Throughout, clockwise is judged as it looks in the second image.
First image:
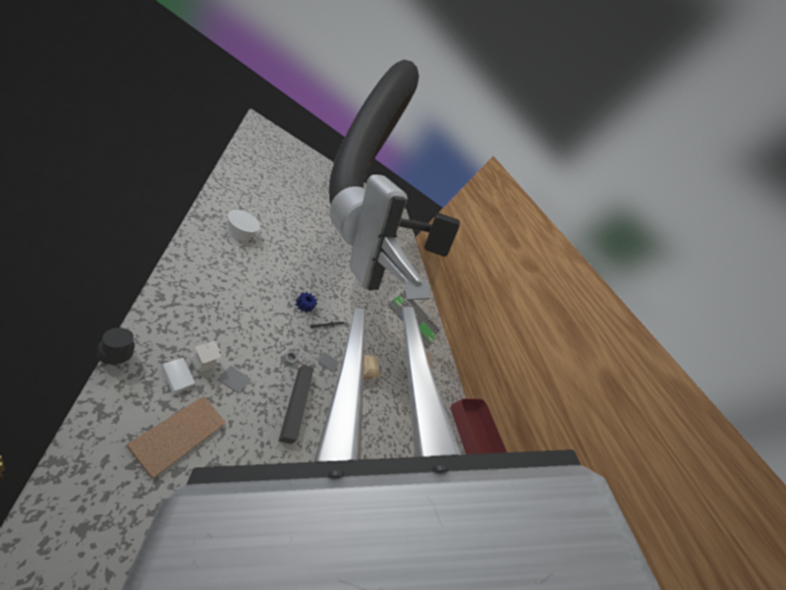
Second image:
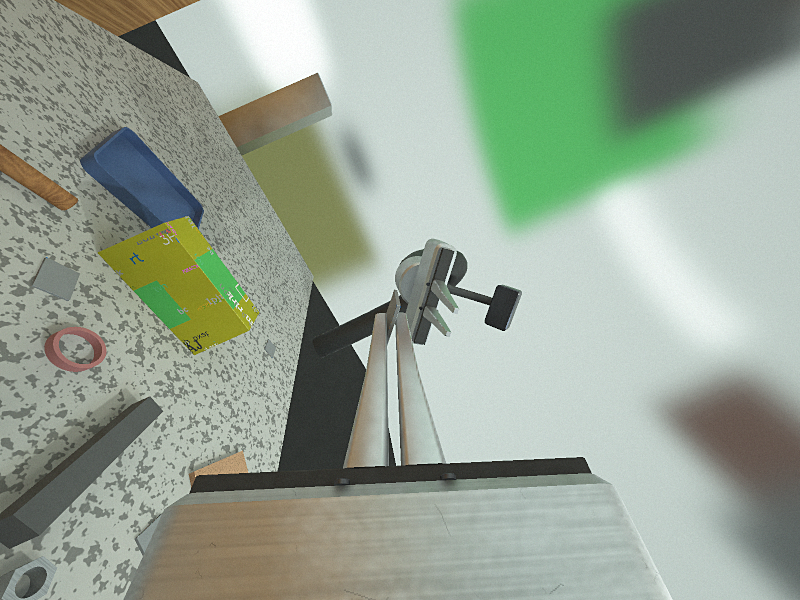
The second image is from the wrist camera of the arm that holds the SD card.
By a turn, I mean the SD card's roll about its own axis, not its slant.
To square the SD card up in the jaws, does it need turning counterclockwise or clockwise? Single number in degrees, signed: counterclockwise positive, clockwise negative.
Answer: 19
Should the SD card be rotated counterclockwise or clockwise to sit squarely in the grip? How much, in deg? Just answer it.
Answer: 19 degrees counterclockwise
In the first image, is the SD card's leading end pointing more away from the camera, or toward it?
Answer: toward
